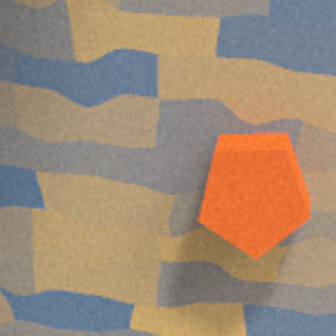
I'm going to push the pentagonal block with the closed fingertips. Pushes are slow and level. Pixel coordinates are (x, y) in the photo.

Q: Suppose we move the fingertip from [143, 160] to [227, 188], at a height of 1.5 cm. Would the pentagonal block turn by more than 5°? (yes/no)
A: no
